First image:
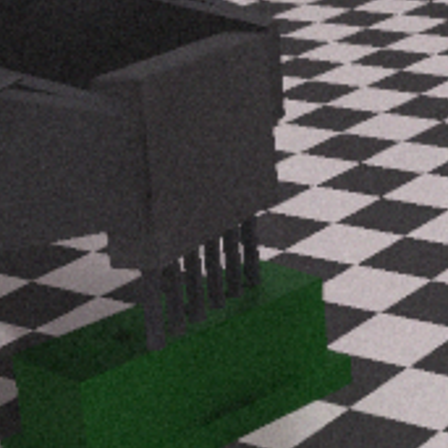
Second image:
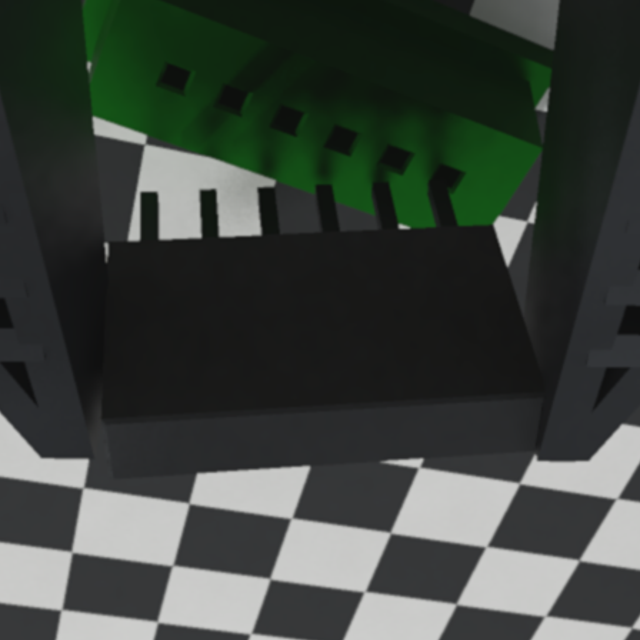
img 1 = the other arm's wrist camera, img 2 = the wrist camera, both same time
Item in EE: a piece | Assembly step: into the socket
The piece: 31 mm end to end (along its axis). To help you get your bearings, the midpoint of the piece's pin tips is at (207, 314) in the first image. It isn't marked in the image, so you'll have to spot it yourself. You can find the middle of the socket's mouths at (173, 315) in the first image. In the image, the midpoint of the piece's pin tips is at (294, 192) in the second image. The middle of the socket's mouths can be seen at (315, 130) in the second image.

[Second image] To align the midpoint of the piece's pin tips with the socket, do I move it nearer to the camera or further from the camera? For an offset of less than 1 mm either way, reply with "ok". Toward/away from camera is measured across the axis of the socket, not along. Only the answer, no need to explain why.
Nearer
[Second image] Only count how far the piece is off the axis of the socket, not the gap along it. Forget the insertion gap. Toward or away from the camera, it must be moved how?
Toward the camera
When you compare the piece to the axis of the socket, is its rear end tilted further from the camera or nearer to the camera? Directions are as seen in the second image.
Nearer
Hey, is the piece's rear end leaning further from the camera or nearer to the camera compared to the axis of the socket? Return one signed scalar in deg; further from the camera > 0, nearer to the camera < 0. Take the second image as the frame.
-2
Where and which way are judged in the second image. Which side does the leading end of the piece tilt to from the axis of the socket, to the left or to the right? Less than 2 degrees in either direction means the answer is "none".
Left
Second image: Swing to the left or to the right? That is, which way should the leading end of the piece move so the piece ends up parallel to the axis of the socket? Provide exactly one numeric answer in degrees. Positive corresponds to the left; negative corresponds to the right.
-5
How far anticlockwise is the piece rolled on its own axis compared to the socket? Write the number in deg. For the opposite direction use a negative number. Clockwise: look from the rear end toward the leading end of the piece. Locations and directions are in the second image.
23
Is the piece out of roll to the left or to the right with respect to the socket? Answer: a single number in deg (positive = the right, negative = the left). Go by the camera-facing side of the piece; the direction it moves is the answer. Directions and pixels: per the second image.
-23
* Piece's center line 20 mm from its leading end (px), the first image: (192, 147)
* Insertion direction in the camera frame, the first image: [0.05, 0.92, 0.38]
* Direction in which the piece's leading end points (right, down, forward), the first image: [0.05, 0.96, 0.29]
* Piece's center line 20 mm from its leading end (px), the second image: (315, 340)
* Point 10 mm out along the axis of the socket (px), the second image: (315, 201)
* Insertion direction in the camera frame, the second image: [-0.04, -0.70, 0.71]
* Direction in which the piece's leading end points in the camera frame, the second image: [-0.13, -0.67, 0.73]
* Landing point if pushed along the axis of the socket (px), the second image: (295, 182)
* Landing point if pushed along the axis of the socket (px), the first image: (208, 325)
